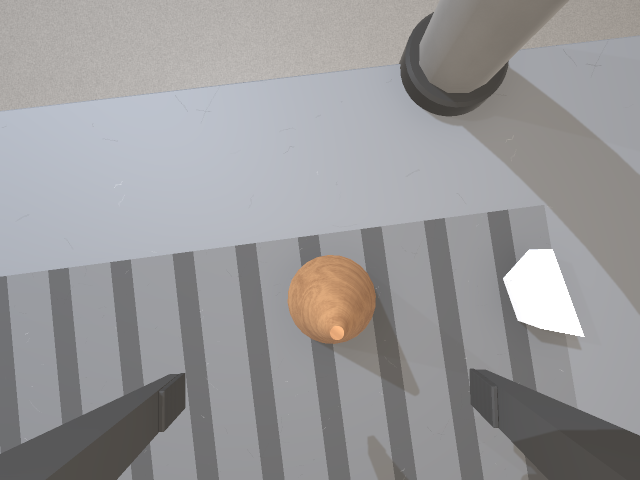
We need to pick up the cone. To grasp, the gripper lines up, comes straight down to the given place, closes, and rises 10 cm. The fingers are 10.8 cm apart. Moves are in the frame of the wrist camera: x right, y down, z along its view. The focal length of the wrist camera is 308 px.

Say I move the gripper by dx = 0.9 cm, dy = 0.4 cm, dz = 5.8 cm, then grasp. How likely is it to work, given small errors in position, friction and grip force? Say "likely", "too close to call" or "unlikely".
too close to call

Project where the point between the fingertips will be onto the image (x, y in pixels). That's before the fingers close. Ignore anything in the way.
[340, 345]

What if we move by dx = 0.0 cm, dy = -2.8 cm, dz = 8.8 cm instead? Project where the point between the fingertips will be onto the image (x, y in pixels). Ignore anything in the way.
[323, 282]

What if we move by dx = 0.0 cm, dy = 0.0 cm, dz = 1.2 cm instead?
[326, 374]
